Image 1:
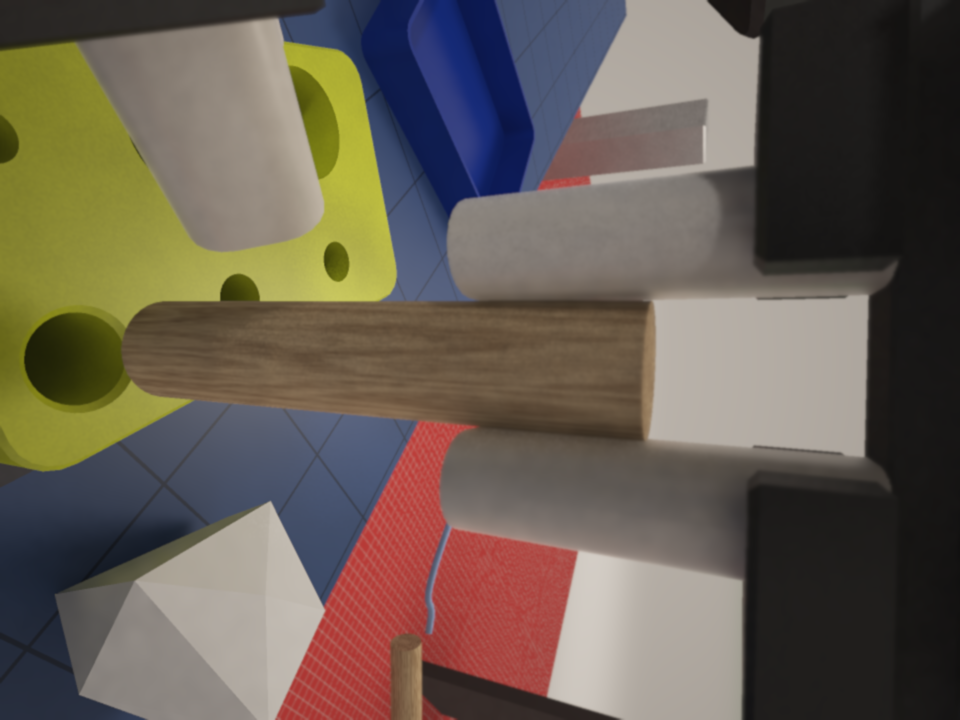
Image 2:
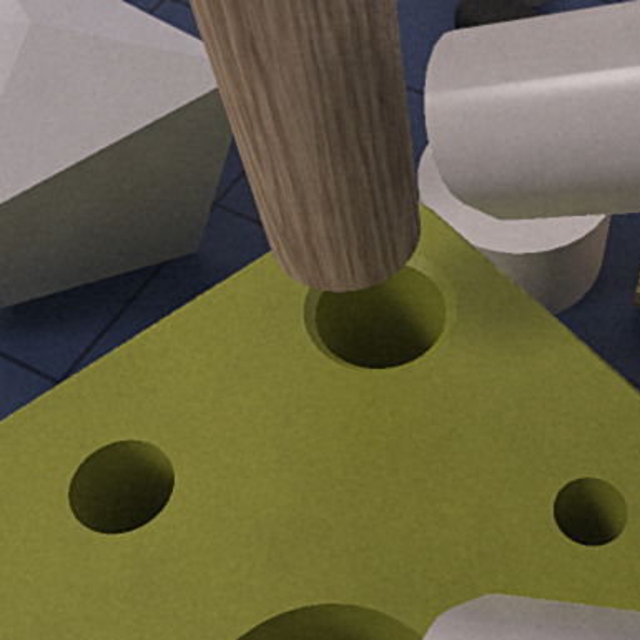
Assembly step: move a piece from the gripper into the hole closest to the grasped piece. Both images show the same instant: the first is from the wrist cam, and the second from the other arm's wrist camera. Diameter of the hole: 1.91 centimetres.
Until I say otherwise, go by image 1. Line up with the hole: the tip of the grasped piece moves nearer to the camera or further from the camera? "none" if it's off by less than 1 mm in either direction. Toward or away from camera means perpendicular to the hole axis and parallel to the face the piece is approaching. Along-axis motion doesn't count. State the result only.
Nearer
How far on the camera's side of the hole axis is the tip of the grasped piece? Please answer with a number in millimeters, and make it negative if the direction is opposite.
-3
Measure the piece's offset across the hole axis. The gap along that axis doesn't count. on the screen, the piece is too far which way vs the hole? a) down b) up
b
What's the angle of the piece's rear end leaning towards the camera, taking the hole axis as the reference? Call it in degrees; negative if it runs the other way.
-2
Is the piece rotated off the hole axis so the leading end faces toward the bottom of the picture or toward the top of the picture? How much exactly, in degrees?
0°
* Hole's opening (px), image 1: (82, 359)
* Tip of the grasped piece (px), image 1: (168, 349)
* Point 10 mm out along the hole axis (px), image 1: (114, 360)
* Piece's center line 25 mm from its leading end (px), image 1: (268, 353)
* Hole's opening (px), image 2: (380, 307)
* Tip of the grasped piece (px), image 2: (345, 230)
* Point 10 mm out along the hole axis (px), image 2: (374, 264)
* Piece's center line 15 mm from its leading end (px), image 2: (326, 140)
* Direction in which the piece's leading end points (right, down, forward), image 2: [0.02, 0.50, 0.86]
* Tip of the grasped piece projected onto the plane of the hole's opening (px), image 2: (361, 328)
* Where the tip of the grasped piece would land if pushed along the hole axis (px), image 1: (101, 346)
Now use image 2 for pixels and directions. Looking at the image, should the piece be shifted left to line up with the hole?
No
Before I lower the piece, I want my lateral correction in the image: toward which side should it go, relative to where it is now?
The right.
